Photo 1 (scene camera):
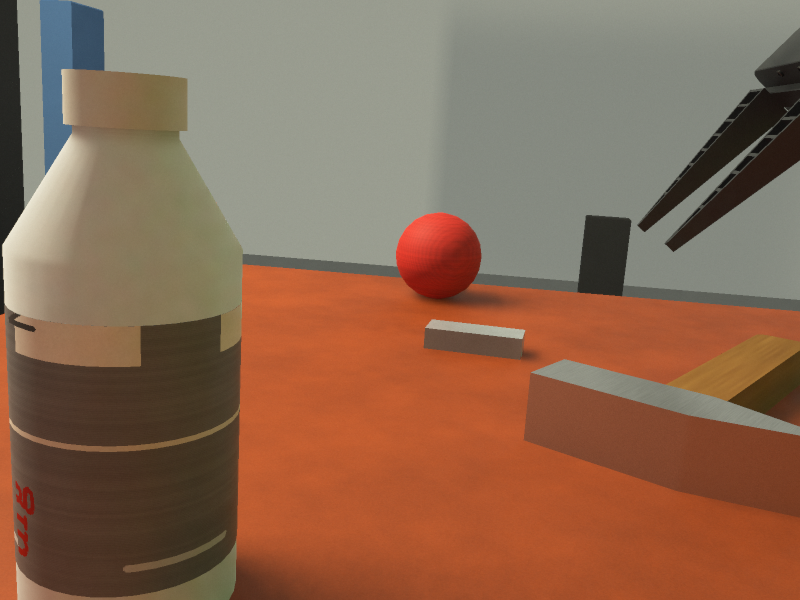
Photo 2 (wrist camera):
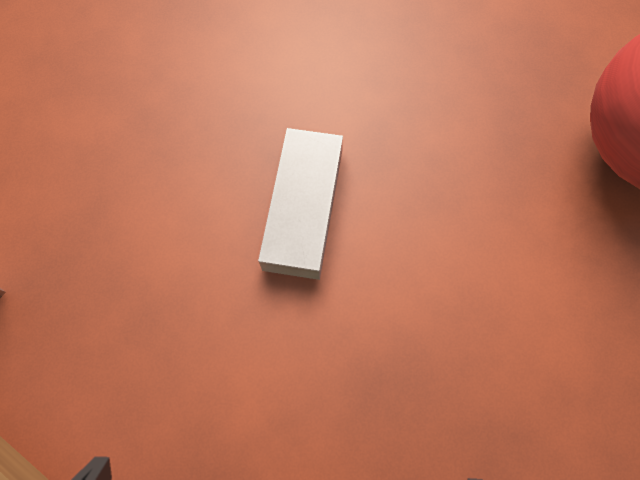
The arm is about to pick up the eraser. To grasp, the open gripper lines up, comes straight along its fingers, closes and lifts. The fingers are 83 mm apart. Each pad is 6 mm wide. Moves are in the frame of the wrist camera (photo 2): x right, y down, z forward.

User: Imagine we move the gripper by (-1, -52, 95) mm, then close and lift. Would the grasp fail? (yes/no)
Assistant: no

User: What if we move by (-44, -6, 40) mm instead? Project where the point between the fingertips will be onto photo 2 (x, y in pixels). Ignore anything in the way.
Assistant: (149, 403)

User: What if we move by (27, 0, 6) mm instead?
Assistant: (399, 467)

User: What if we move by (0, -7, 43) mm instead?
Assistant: (294, 397)

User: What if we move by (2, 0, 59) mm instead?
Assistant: (301, 404)

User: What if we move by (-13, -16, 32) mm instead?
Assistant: (249, 377)
